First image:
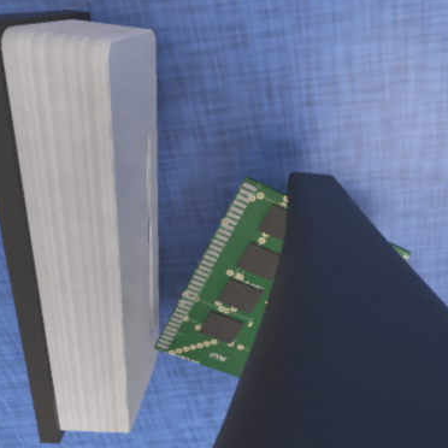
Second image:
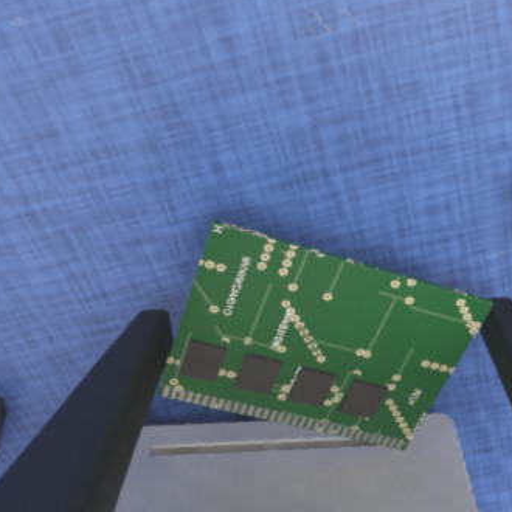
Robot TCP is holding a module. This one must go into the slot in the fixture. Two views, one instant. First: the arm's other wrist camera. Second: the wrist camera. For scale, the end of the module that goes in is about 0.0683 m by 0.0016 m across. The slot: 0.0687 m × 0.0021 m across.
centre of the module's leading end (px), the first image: [195, 269]
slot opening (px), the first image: [150, 244]
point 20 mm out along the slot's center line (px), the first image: [218, 250]
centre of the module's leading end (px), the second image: [285, 421]
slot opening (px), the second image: [274, 444]
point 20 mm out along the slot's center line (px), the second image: [270, 393]
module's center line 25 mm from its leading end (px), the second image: [317, 354]
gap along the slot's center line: 14.3 mm
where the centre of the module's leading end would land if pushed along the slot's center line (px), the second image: [288, 458]
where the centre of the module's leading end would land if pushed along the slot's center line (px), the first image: [145, 265]

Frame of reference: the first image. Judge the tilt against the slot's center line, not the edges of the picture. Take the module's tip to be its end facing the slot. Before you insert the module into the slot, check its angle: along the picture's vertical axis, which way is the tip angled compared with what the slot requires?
Up

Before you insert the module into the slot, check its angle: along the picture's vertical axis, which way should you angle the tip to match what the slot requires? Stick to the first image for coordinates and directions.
Down

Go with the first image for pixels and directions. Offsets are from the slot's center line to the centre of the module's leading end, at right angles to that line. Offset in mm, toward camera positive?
0.8 mm

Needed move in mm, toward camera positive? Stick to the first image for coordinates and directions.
-0.8 mm

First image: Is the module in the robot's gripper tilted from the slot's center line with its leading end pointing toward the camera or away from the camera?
toward

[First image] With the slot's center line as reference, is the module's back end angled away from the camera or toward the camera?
away
